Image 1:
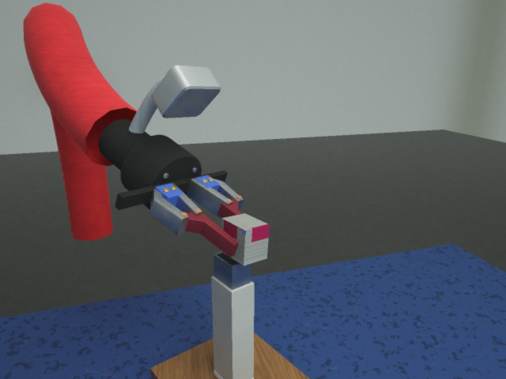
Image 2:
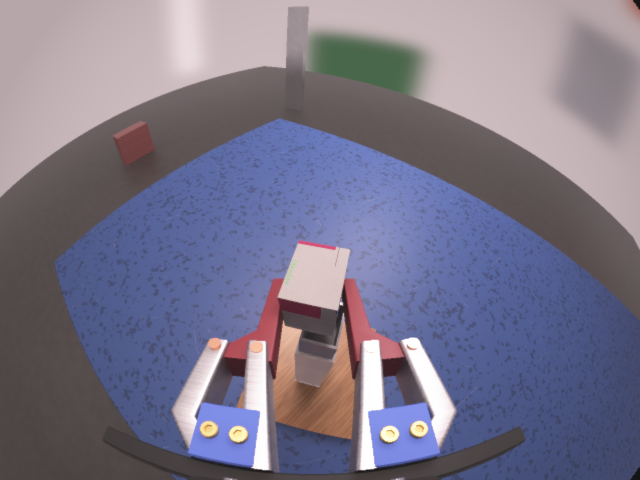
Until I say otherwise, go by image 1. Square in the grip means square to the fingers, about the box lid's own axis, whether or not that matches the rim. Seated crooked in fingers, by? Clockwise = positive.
+14°
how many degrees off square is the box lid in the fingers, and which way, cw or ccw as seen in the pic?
14° cw
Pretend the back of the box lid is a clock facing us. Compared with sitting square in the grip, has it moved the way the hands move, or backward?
It has moved the way the hands move, 14°.
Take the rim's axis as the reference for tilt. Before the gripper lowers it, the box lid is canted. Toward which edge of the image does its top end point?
Right
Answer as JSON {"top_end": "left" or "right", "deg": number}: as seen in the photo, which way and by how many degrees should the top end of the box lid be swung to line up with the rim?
{"top_end": "left", "deg": 3}
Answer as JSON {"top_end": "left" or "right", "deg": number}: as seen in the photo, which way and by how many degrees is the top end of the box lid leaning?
{"top_end": "right", "deg": 3}
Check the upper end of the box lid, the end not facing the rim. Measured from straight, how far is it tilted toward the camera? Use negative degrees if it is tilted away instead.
-2°
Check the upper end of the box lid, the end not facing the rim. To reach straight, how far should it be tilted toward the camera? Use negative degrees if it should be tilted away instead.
2°
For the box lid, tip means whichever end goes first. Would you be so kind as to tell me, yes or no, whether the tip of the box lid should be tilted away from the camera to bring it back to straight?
Yes
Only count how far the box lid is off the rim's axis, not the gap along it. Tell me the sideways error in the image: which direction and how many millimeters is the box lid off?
Right, 9.1 mm
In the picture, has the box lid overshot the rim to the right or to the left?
It has overshot to the right.
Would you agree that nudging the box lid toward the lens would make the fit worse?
Yes
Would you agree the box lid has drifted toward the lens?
Yes
